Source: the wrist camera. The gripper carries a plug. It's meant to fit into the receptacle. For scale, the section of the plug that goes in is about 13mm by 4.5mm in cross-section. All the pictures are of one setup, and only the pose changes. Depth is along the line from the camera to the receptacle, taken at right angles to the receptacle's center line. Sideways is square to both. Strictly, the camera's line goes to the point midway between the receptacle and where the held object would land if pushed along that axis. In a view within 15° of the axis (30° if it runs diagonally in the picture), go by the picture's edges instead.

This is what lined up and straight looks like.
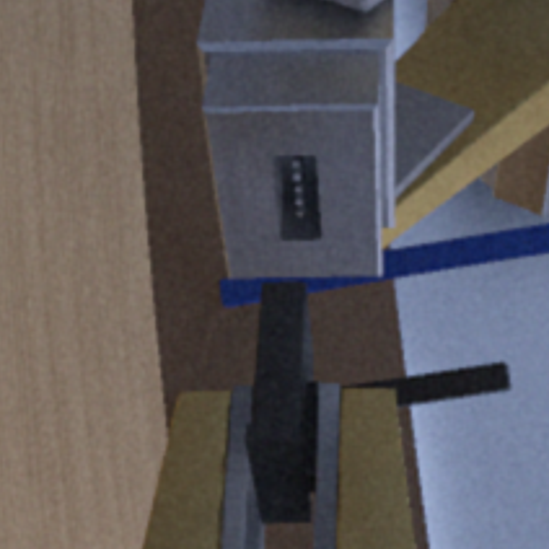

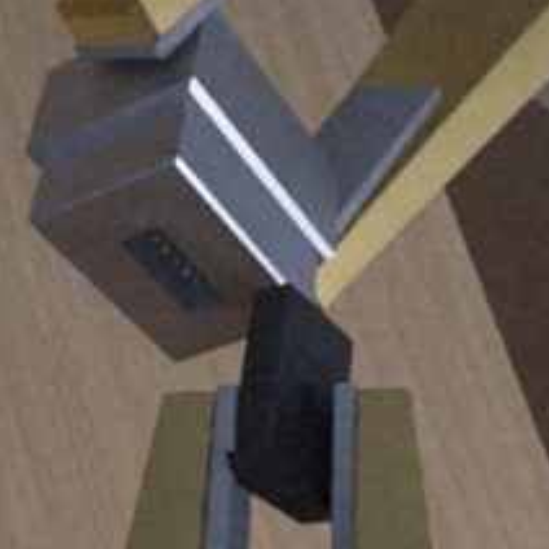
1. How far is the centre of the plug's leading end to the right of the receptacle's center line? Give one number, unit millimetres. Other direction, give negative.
13.9
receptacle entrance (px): (174,272)

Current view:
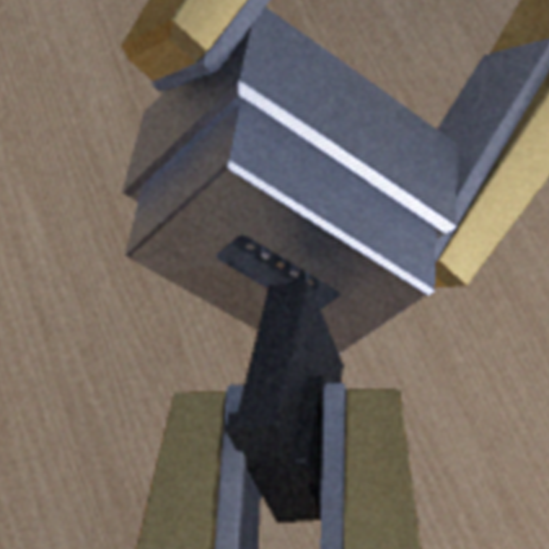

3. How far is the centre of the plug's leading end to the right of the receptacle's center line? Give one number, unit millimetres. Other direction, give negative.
3.6
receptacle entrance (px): (278,275)

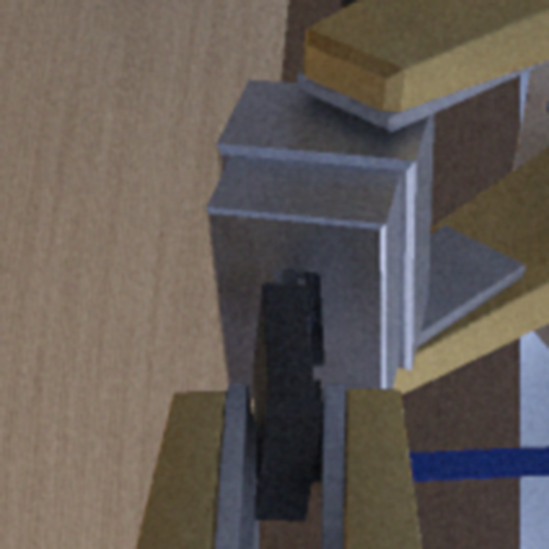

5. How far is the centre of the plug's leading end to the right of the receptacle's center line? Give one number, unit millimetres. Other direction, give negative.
-1.9
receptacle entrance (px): (299,319)

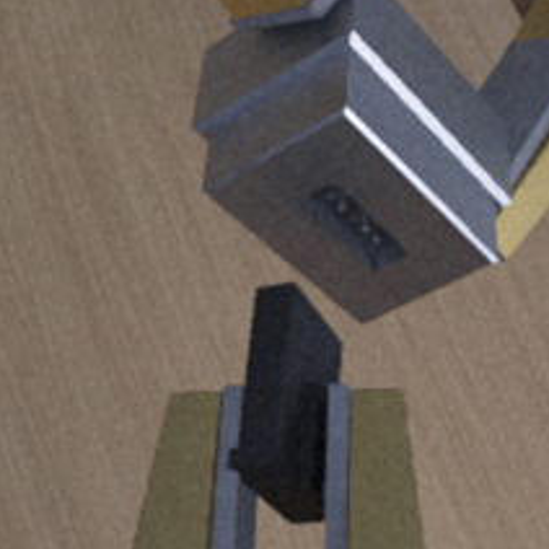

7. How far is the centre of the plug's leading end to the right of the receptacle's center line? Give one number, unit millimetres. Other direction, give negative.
-5.1
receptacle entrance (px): (353,228)

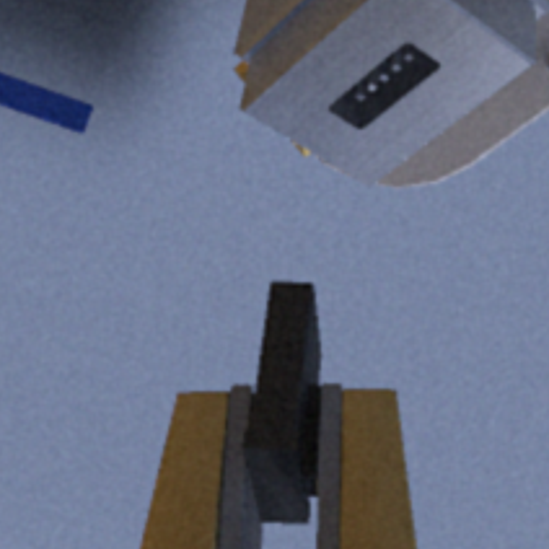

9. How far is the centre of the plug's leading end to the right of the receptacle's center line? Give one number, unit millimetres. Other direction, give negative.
-6.1
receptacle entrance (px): (383,87)

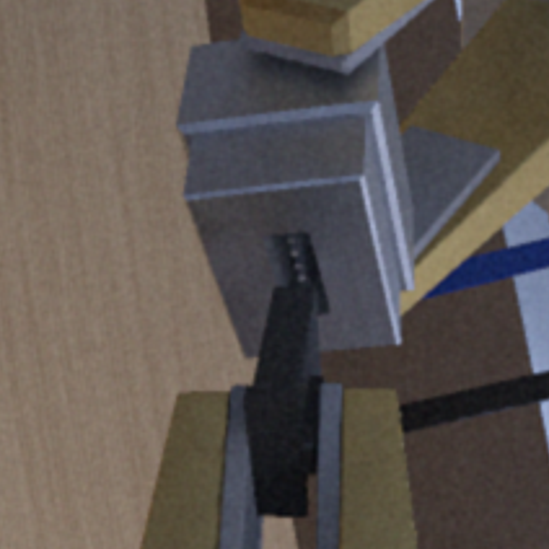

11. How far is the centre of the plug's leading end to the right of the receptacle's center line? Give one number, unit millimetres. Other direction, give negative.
0.4
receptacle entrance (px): (297,276)

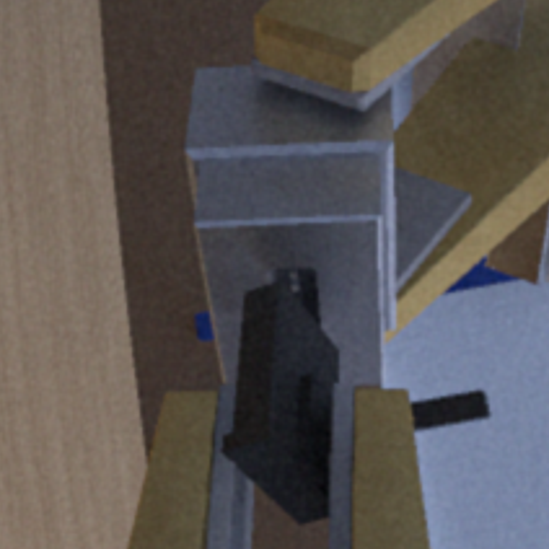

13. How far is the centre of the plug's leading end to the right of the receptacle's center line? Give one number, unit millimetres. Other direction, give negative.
-0.3
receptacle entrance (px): (296,311)
